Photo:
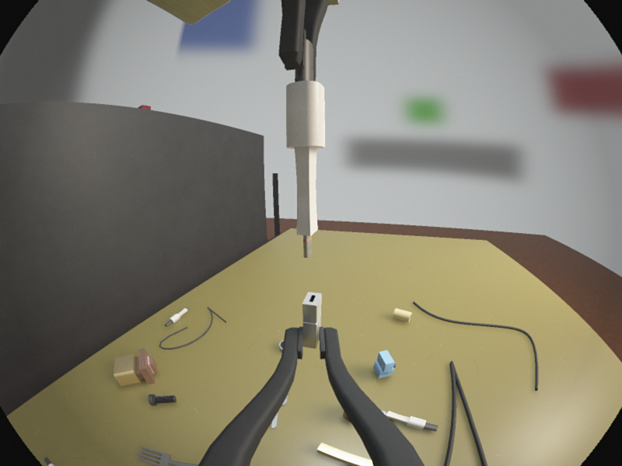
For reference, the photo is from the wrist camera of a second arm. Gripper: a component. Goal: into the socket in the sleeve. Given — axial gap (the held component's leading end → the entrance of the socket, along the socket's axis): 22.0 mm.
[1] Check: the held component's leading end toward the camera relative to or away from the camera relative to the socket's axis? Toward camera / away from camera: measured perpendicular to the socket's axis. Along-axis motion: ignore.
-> toward

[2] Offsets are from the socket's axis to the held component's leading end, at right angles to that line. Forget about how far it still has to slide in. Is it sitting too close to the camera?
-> Yes

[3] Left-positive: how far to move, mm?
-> -1.7 mm

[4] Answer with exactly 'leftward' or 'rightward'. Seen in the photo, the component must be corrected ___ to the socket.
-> rightward

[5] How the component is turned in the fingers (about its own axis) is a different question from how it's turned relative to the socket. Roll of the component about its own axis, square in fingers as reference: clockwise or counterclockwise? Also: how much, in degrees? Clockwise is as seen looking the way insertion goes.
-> Can't tell exactly from this view: somewhere between 12.0° clockwise and 18.0° counterclockwise. I'd look again from closer, or from another side.

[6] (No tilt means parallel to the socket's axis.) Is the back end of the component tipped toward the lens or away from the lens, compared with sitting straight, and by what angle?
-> Toward the lens, 1.7°

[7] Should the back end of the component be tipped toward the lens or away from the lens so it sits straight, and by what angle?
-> Away from the lens, 1.7°

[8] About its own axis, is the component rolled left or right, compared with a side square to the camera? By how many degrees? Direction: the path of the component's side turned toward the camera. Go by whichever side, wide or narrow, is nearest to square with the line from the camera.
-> Can't tell exactly from this view: probably between 42.0° left and 12.0° left. A closer look or another angle would help.

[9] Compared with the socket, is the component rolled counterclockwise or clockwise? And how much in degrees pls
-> Unclear from this view: probably between 12.0° clockwise and 18.0° counterclockwise. I'd look again from closer, or from another side.

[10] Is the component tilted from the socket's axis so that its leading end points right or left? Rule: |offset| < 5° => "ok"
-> ok
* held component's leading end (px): (307, 255)
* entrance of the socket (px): (312, 298)
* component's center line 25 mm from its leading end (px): (306, 177)
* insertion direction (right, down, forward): [-0.01, 0.97, 0.25]
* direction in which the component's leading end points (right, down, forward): [0.01, 0.96, 0.28]
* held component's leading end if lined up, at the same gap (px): (312, 246)
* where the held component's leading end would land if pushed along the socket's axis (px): (307, 310)
